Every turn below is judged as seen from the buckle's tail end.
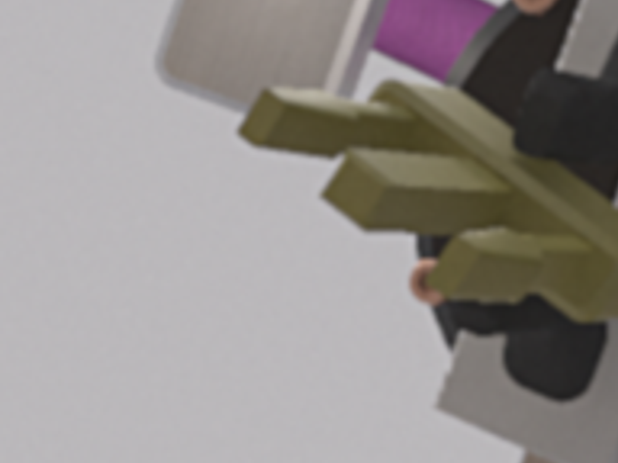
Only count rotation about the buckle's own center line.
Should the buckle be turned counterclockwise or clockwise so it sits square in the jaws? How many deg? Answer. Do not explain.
clockwise, 14.6°
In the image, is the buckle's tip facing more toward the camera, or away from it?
toward
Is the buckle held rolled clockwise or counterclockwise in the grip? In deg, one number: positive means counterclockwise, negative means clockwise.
14.6
